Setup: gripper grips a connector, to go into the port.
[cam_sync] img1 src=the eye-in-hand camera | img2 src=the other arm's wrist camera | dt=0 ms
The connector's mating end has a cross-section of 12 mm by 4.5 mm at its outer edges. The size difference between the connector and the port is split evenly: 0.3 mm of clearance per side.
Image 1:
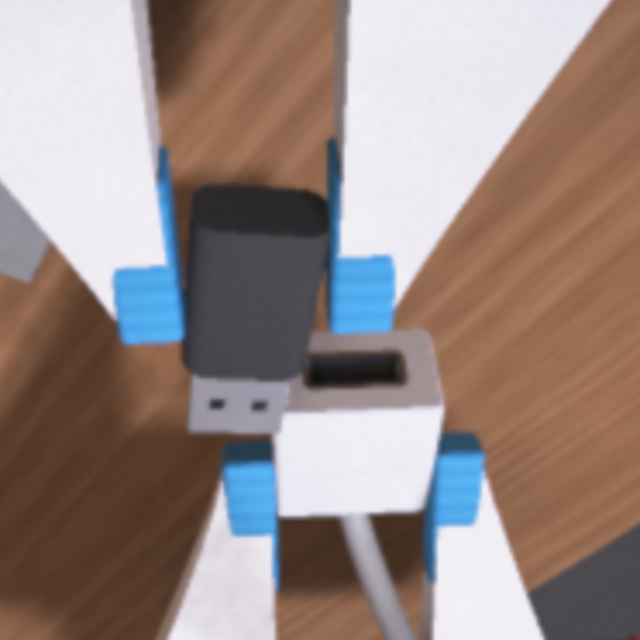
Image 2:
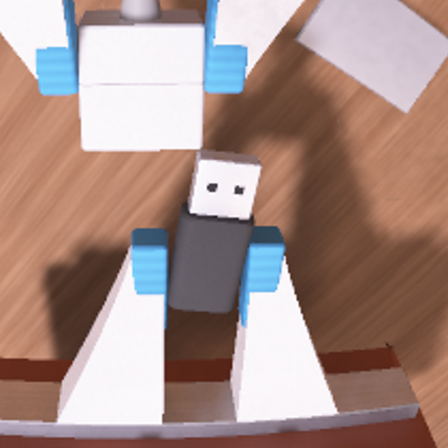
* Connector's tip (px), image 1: (233, 420)
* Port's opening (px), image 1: (354, 369)
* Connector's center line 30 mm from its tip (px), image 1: (258, 240)
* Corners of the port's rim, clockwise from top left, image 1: (307, 357), (397, 354), (402, 381), (309, 385)
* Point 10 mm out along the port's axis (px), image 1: (357, 317)
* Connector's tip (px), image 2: (229, 156)
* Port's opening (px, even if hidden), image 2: (142, 135)
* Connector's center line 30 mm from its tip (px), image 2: (202, 283)
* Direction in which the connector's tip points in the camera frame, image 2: [0.13, -0.90, -0.41]
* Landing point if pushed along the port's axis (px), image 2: (230, 152)
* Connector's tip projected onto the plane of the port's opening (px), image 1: (234, 425)
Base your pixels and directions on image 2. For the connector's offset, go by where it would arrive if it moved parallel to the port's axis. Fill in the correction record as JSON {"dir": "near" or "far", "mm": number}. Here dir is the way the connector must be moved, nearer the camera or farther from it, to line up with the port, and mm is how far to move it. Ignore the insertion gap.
{"dir": "far", "mm": 7.5}
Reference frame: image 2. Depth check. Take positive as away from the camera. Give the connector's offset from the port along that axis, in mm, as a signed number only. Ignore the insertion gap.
-7.5
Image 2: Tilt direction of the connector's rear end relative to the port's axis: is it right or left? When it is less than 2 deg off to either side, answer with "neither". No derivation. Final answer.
Left
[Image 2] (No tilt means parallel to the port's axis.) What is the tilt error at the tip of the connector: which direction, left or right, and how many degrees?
Right, 8°
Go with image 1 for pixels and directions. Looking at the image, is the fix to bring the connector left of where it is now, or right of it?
The fix is to bring it right.
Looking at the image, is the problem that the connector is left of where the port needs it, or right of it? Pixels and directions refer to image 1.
It's left of it.
